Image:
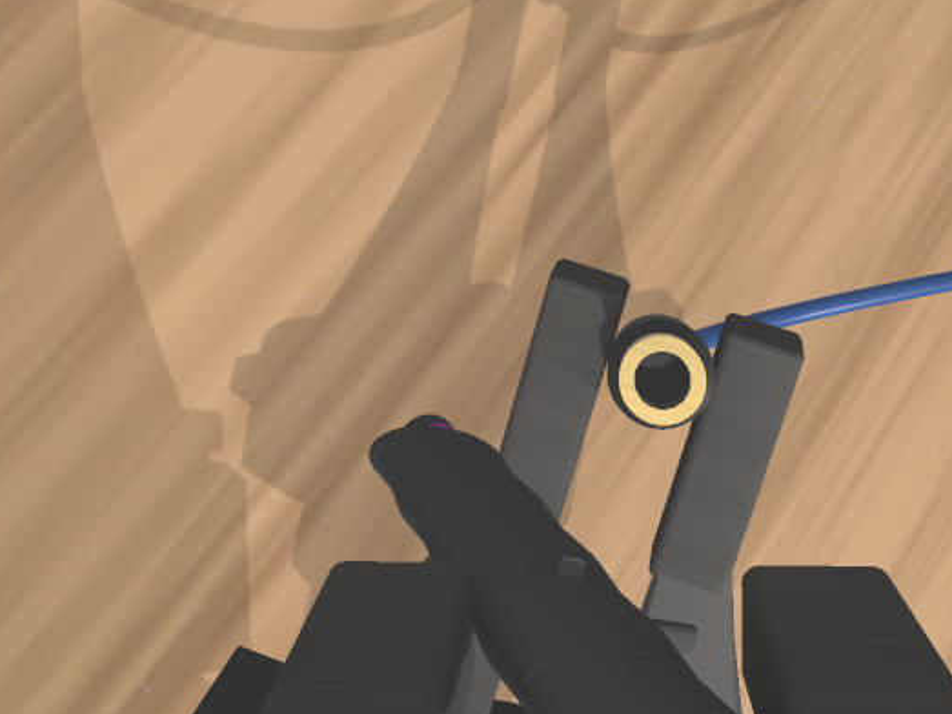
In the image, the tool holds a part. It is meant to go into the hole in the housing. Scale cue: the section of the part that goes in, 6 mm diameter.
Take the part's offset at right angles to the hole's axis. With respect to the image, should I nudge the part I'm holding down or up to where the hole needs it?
up
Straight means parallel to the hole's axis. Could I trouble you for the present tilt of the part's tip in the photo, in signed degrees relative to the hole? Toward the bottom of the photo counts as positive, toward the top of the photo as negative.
-10.5°
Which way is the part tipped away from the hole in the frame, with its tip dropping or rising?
rising
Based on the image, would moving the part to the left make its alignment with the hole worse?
Yes
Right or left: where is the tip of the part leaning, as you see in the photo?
left
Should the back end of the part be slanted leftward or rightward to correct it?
It should be slanted leftward.
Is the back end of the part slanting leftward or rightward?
It slants rightward.
